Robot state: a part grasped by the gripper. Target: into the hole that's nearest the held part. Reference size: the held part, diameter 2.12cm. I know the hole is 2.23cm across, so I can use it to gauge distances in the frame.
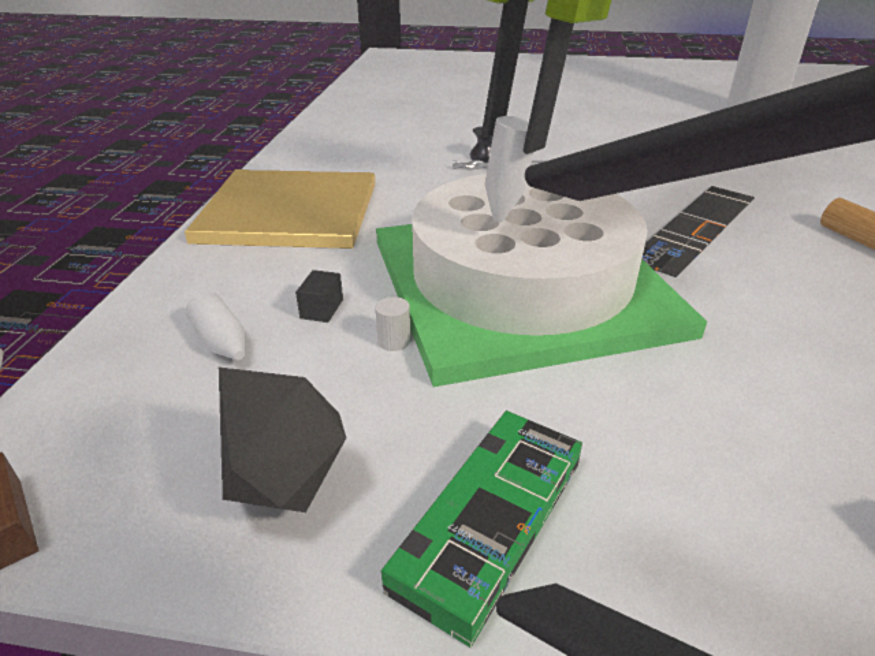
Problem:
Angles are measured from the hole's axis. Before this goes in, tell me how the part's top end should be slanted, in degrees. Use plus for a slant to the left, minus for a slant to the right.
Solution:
+7.3°
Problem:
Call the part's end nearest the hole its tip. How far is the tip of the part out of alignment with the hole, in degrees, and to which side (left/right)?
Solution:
7.3 degrees, left
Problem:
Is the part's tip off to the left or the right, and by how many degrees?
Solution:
The left, 7.3°
